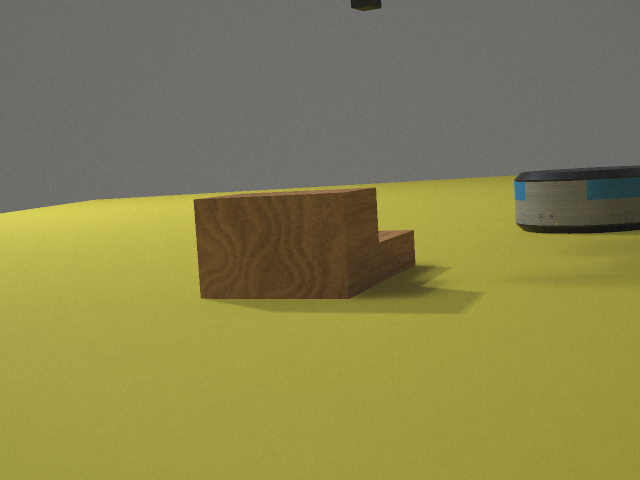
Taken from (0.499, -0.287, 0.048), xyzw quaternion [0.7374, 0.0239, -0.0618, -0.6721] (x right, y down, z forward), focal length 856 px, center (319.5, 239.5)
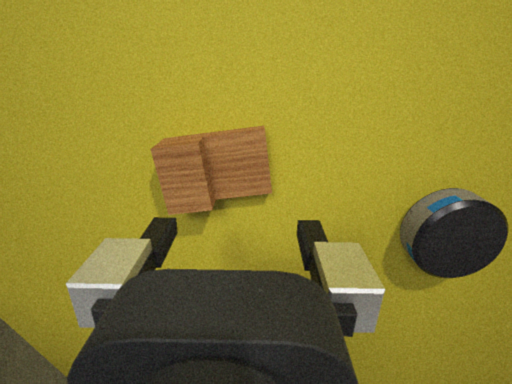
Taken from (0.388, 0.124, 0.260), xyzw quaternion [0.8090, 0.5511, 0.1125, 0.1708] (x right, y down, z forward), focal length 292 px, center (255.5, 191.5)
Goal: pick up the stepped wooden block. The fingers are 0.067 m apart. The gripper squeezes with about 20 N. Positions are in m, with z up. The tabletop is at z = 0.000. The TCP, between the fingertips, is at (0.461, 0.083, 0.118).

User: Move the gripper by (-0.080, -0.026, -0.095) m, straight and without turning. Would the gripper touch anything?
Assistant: No
